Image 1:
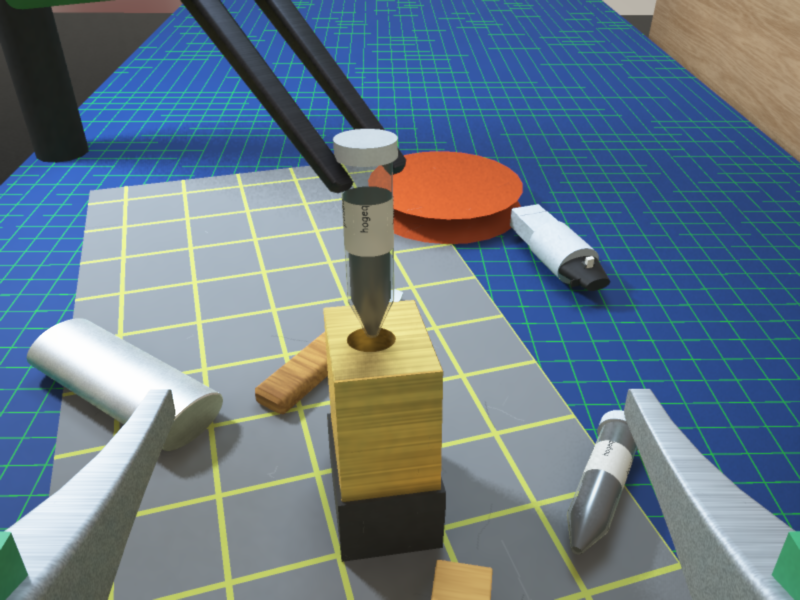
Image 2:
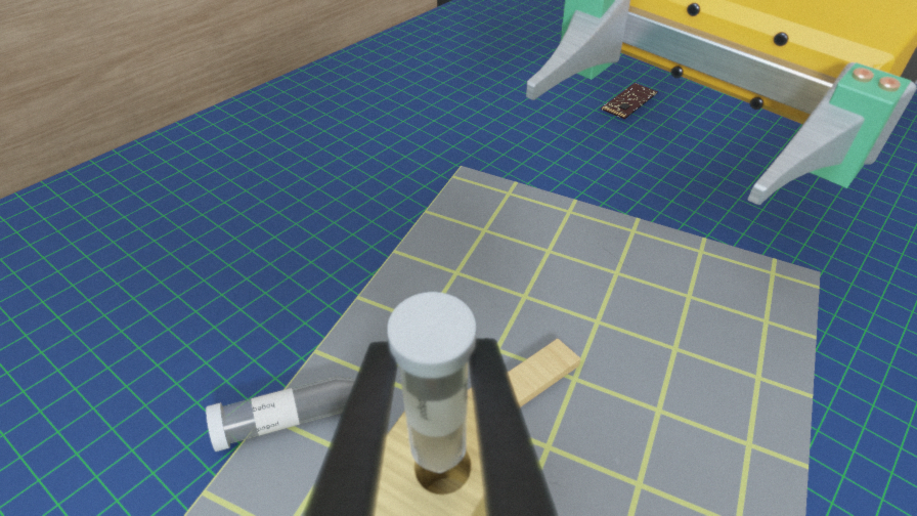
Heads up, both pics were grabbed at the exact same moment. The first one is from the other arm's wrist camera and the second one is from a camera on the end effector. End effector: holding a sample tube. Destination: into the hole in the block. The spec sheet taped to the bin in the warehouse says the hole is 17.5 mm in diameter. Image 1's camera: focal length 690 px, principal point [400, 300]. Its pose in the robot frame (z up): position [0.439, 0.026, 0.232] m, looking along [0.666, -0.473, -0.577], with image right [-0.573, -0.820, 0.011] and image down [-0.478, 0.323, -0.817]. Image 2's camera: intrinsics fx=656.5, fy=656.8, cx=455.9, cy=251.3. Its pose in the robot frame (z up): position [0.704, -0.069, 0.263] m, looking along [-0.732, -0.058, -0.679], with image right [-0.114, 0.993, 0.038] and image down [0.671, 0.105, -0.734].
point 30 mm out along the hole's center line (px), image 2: [437, 421]
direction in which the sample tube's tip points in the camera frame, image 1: [0.01, 0.86, 0.50]
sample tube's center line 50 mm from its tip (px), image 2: [434, 377]
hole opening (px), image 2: [442, 466]
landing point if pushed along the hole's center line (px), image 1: [372, 337]
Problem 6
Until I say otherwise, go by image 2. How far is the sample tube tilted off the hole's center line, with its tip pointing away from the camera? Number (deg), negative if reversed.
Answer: -2
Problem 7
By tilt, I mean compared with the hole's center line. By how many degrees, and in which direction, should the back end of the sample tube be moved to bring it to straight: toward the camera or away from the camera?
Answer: 2°, toward the camera
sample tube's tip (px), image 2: [439, 466]
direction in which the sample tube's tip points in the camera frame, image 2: [0.01, 0.68, 0.73]
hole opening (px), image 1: [371, 339]
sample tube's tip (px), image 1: [372, 334]
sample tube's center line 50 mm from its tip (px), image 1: [367, 203]
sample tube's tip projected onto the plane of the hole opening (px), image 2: [439, 468]
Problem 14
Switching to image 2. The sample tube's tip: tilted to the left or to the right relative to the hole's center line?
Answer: left
